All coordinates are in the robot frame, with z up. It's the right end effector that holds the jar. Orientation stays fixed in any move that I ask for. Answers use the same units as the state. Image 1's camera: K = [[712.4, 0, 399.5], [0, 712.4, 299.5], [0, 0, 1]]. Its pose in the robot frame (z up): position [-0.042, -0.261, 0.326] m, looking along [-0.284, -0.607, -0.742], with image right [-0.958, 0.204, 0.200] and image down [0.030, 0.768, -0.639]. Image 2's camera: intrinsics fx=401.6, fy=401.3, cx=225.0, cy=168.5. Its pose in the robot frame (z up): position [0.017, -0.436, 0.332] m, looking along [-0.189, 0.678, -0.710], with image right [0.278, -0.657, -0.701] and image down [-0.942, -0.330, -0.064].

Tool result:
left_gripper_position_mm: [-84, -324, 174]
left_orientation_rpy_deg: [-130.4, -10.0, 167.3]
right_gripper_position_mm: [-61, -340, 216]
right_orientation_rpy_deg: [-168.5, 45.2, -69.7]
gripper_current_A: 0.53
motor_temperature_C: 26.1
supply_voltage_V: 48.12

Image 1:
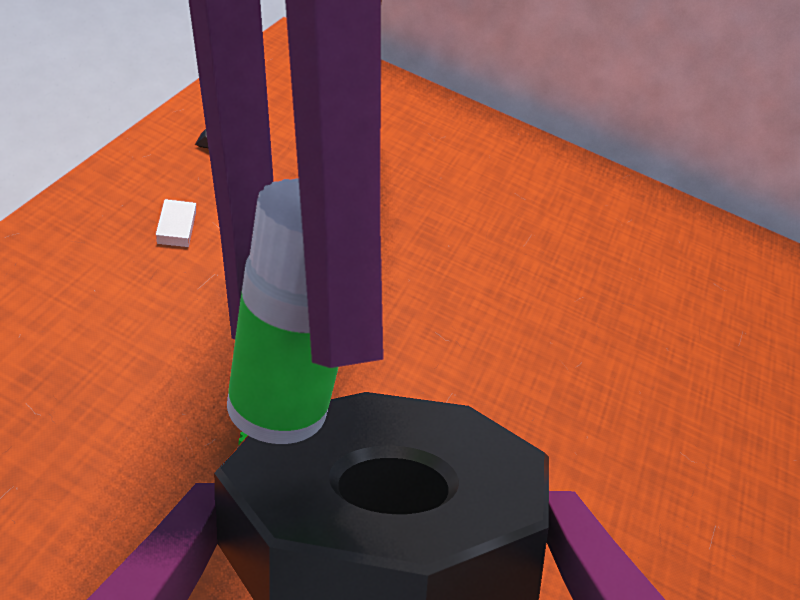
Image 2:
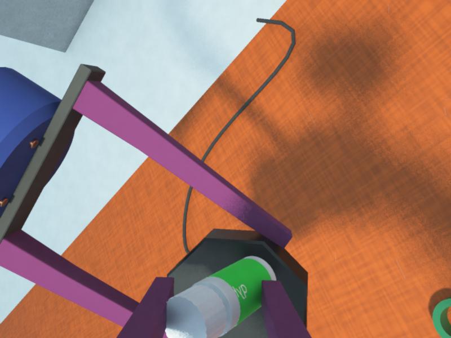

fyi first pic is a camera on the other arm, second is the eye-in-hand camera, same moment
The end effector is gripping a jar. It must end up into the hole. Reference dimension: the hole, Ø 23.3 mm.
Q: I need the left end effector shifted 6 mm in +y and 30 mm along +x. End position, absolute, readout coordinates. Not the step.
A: [-54, -318, 174]
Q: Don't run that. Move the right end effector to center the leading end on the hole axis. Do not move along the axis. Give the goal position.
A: [-84, -329, 223]
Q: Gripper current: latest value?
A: 0.53 A
